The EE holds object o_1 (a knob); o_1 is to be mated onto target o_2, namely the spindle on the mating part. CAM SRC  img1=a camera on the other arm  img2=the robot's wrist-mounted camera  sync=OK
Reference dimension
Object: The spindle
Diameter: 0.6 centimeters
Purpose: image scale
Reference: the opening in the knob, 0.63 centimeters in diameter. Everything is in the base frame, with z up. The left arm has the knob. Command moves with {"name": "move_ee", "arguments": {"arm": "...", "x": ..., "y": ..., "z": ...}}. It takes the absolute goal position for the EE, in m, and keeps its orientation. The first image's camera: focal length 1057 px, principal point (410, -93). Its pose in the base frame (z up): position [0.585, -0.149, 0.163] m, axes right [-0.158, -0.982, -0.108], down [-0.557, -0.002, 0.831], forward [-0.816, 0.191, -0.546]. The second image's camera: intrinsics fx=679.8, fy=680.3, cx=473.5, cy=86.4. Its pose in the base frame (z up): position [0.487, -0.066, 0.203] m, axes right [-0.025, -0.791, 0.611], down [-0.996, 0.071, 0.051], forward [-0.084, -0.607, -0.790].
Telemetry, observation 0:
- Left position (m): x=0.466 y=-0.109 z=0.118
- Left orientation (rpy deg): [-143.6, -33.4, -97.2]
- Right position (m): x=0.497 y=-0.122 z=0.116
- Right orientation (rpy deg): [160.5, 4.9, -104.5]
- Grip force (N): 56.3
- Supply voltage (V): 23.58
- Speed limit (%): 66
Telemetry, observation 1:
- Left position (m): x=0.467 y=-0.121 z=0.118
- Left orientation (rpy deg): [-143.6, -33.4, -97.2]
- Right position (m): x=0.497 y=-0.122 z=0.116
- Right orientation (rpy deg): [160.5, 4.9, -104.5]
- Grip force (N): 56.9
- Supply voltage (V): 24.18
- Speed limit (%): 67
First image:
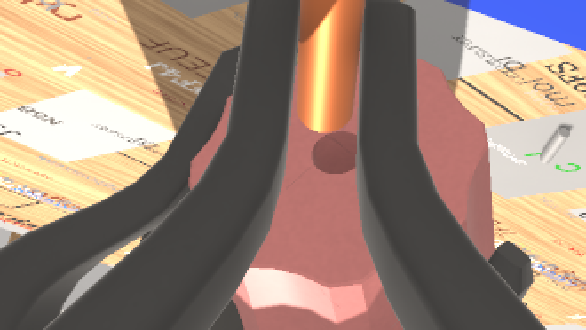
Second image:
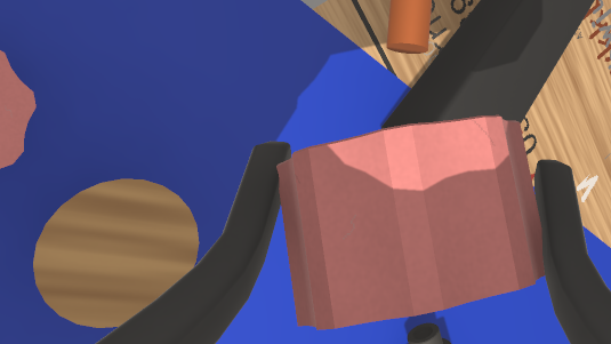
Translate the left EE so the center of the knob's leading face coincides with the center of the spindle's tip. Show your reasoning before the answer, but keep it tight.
Now at x=0.467 y=-0.121 z=0.118
Move by x=0.014 y=-0.002 z=0.000
x: 0.467 + 0.014 = 0.481
y: -0.121 - 0.002 = -0.123
z: 0.118 + 0.000 = 0.118
So: {"name": "move_ee", "arguments": {"arm": "left", "x": 0.481, "y": -0.123, "z": 0.118}}

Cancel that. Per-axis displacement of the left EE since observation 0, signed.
x=0.001 y=-0.012 z=0.000

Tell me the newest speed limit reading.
67%
